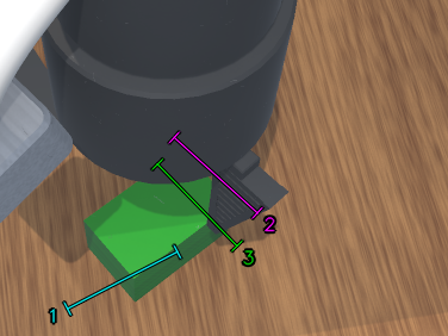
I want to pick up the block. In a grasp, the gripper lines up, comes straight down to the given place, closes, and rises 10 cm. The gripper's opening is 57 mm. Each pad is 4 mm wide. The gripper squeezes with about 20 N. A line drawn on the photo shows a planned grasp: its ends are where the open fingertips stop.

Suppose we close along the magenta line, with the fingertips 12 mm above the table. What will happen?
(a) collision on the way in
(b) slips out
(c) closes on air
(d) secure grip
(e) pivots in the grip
c
